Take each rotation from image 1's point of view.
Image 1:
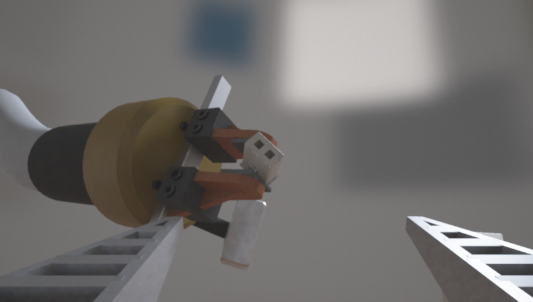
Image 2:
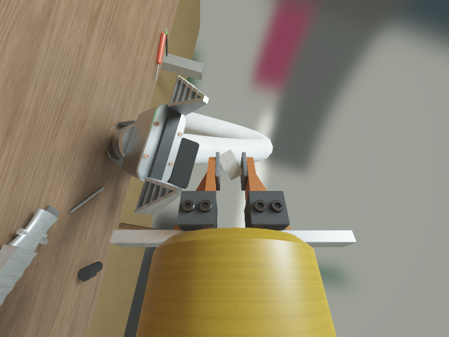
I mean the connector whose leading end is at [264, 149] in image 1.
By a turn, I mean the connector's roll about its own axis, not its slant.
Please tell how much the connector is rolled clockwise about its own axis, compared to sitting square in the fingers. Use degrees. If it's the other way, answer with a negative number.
29

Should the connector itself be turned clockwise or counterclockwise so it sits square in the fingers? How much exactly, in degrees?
counterclockwise, 29°

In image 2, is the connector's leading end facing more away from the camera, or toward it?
away
